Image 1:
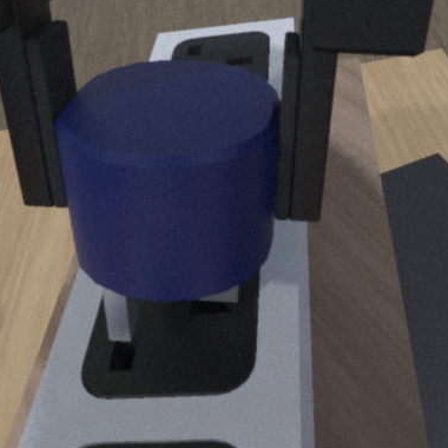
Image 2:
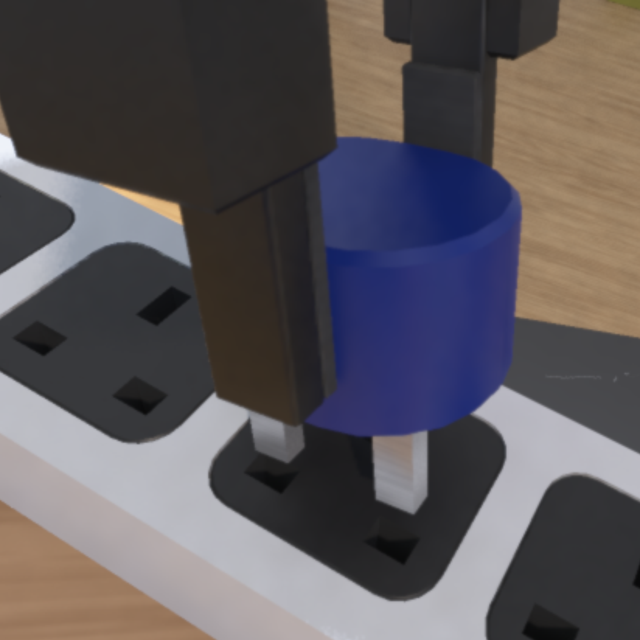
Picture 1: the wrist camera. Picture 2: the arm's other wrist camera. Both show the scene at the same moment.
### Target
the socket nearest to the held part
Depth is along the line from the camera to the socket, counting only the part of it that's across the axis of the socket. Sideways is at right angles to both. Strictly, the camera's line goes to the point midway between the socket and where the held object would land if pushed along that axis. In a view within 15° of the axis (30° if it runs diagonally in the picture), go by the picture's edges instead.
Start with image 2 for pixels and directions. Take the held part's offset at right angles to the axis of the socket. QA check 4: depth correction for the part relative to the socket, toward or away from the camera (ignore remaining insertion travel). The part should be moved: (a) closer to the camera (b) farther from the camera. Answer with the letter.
a

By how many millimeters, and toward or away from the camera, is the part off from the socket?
2 mm away from the camera.

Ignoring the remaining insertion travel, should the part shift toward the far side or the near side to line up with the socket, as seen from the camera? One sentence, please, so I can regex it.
It should shift toward the near side.

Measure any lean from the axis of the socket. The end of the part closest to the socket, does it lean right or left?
It leans right.

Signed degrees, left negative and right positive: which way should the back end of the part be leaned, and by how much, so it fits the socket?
+6°

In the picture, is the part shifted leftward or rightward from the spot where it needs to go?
It's shifted rightward.

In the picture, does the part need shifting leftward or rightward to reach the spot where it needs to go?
It needs shifting leftward.

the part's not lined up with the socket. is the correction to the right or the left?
to the left

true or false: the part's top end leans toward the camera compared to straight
false

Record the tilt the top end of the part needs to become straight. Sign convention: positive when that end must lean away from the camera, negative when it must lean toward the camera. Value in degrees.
-15°
